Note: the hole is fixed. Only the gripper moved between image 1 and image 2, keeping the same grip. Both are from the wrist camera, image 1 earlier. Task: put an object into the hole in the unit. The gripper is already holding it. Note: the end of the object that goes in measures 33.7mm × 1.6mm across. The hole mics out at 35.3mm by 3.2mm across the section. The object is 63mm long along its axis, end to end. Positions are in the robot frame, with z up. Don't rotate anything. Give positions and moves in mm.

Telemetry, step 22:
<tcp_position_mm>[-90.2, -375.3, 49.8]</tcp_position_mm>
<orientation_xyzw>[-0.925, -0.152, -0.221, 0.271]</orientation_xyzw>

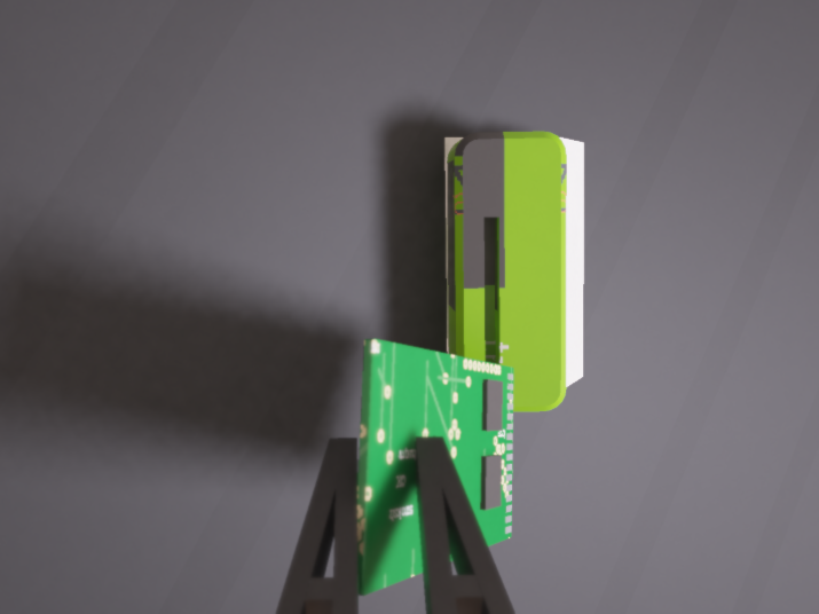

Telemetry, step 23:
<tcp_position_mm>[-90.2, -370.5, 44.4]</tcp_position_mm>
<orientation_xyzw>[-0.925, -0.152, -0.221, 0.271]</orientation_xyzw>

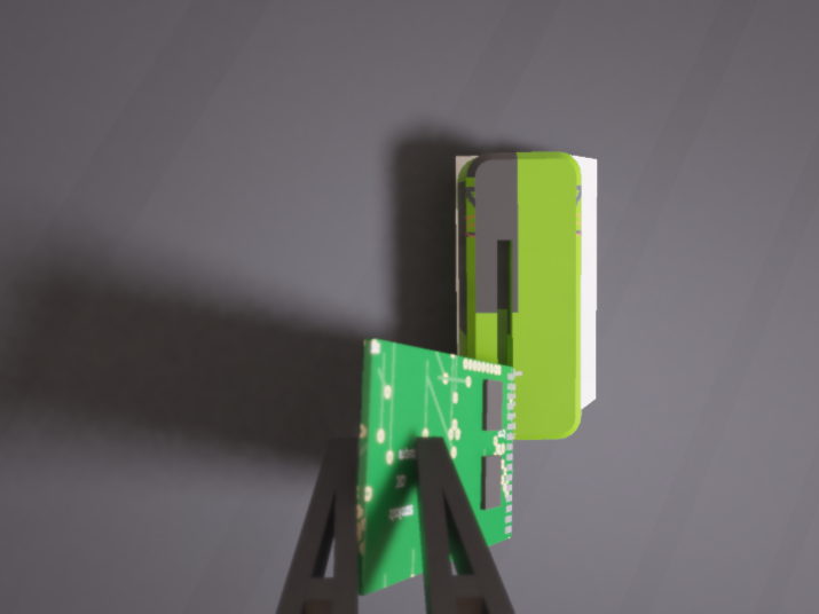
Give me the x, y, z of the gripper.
[-90.2, -370.5, 44.4]
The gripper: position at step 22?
[-90.2, -375.3, 49.8]
